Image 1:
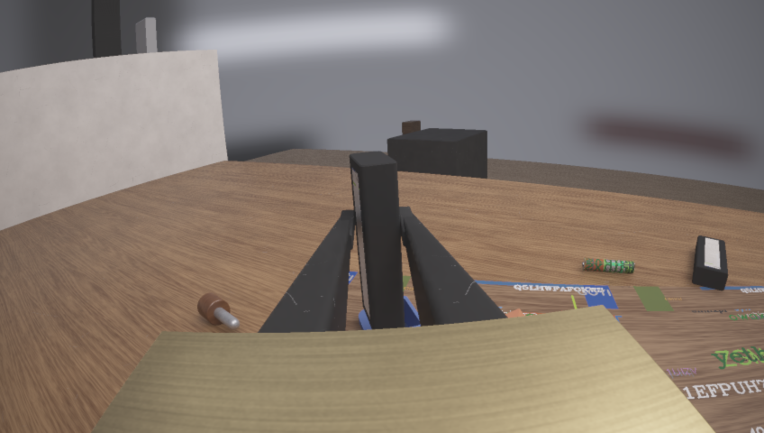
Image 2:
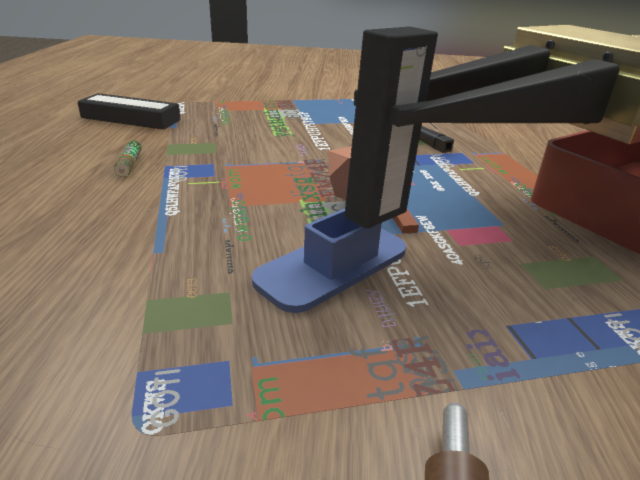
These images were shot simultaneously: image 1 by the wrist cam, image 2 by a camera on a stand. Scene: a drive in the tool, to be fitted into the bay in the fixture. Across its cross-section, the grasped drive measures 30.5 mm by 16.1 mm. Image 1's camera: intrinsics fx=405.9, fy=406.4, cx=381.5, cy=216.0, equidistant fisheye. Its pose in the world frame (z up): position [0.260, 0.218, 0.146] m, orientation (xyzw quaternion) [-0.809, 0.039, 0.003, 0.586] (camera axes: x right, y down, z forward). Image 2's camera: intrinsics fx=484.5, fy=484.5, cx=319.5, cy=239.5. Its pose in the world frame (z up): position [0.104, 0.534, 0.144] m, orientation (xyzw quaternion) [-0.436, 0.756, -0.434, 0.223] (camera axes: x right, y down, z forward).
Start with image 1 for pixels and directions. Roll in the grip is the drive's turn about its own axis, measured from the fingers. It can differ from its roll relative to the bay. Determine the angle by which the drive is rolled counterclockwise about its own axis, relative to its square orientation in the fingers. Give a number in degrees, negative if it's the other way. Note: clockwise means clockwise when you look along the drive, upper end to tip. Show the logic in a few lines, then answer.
Across its tip, its midline runs from [368, 319] to [396, 314]
Square in the fingers, that would run from [368, 318] to [397, 316]
So it's rolled about 12° counterclockwise
=> 12
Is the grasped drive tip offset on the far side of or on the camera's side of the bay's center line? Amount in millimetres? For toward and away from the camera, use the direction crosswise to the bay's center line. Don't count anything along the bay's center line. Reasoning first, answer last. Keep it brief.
Image 1: tip at [382, 317], bay at [398, 313]
Image 2: tip at [375, 214], bay at [344, 222]
Let g be the gap along the axis, d the offset away from image 1's camera, and s the offset to the right in image 1
s ≈ -8.3 mm
In image 1 it looks -1.8 mm out along the axis: 0.85 g + 0.53 d + 0.01 s = -1.8
In image 2 it looks 15.1 mm across the axis (right is positive): -0.84 d - 0.54 s = 15.1
Solving: g = 5.9 mm, d = -12.6 mm
=> Camera's side, 12.6 mm
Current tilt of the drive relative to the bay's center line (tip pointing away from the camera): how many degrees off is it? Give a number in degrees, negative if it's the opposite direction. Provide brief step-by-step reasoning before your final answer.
If it were straight, the drive would be seen about 58° from end-on
It's seen about 57° from end-on
Its upper end leans 58 - 57 = 1° towards the camera, so its tip points away from the camera
=> 1
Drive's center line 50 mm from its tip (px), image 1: [376, 227]
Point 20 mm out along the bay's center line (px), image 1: [396, 281]
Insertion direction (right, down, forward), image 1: [0.05, 0.95, 0.31]
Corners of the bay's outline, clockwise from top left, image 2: [309, 225], [353, 207], [377, 219], [333, 239]
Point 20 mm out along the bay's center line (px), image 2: [346, 185]
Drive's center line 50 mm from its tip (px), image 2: [390, 113]
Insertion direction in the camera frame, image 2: [-0.04, 0.85, 0.52]
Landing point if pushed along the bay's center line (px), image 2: [374, 224]
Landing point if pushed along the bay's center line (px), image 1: [383, 326]
